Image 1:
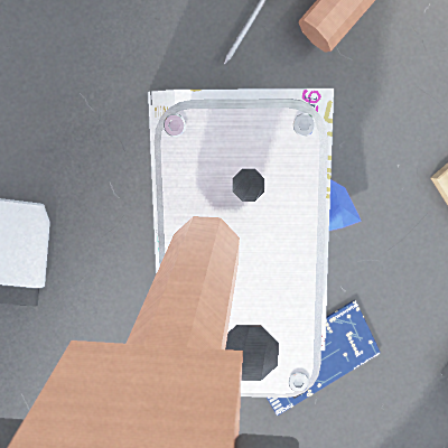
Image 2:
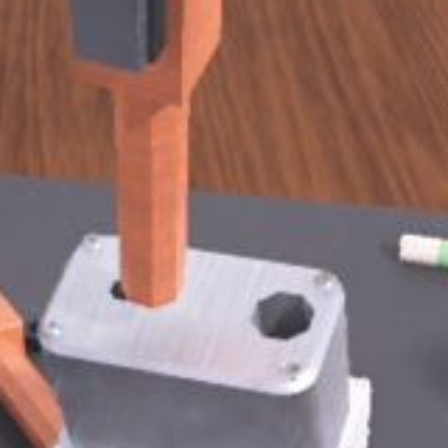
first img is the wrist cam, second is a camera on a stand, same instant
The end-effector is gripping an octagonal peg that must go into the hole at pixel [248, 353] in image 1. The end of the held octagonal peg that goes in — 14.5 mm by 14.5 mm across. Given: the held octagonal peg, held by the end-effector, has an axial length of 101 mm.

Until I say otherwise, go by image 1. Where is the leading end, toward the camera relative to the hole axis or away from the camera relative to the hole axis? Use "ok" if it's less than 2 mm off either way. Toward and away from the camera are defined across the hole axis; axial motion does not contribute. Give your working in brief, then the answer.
Image 1: leading end at (206, 248), hole at (248, 353)
Image 2: leading end at (152, 284), hole at (282, 315)
Let g be the gap along the axis, d the offset away from image 1's camera, and s the offset to the right in image 1
s ≈ -17.8 mm
In image 1 it looks -20.6 mm out along the axis: 0.34 g + 0.93 d + 0.13 s = -20.6
In image 2 it looks 11.1 mm out along the axis: 0.65 g - 0.5 d + 0.58 s = 11.1
Solving: g = 13.9 mm, d = -24.8 mm
Answer: Toward

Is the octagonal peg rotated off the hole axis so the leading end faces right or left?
Left

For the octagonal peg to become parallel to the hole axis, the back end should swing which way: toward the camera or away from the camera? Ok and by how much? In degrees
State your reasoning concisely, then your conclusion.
Leading end at (206, 248)
50 mm back along its center line: (177, 350)
If it were straight, that would be at (165, 311)
The difference has a component of 33.1 px away from the camera
At about 5.93 px/mm, that's 33.1 / 5.93 = 5.6 mm
Its back end leans asin(5.6 / 50) = 6° that way, so its leading end points toward the camera
Answer: Toward, 6°
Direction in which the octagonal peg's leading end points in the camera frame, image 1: [0.05, -0.45, 0.89]
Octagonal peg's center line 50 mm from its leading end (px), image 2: (151, 132)
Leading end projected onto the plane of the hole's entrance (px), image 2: (160, 321)
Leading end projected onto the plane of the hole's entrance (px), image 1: (213, 237)

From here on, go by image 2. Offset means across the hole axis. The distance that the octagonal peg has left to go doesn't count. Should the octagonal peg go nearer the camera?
Yes

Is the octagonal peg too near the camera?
No

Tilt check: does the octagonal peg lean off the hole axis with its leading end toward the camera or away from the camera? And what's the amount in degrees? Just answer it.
Away, 1°

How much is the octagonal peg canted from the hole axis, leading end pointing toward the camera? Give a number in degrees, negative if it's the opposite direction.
-1
